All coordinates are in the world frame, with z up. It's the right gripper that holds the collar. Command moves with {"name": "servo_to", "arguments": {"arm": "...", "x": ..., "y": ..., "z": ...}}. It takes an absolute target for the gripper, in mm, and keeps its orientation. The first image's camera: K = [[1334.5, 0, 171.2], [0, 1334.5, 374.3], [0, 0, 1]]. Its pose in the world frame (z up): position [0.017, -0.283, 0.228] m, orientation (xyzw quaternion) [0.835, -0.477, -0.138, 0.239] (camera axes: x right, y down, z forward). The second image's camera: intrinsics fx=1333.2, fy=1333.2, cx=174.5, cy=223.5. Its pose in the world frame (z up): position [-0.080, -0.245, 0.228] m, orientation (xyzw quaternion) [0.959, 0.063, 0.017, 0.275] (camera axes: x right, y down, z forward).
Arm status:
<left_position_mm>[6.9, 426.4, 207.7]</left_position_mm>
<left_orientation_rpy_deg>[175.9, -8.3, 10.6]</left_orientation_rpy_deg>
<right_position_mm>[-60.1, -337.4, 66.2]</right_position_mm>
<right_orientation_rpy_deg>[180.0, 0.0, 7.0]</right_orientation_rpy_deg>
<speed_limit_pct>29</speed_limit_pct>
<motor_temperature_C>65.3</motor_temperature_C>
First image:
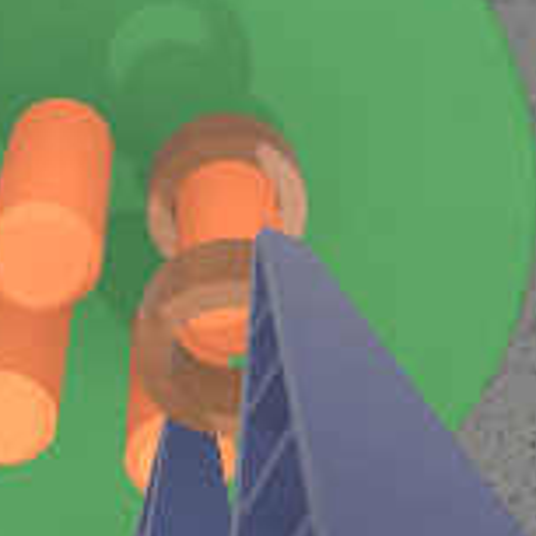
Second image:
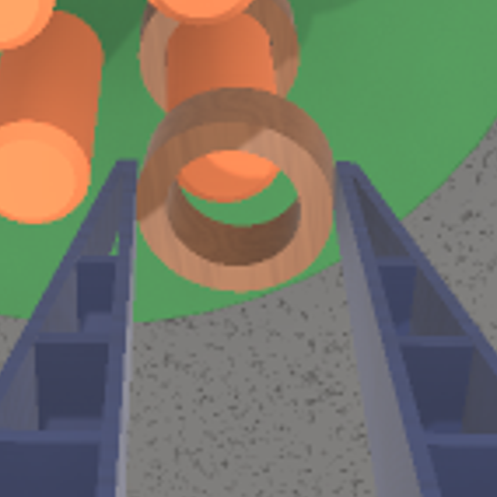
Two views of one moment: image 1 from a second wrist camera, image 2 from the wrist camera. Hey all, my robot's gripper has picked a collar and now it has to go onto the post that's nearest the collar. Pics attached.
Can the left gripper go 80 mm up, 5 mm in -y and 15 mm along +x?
{"name": "servo_to", "arguments": {"arm": "left", "x": 21.9, "y": 421.4, "z": 287.7}}

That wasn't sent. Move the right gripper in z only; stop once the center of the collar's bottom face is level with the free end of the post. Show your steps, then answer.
Now at [-60.1, -337.4, 66.2]
Move by [0.0, 0.0, -5.3]
x: -60.1 + 0.0 = -60.1
y: -337.4 + 0.0 = -337.4
z: 66.2 - 5.3 = 60.9
Answer: {"name": "servo_to", "arguments": {"arm": "right", "x": -60.1, "y": -337.4, "z": 60.9}}
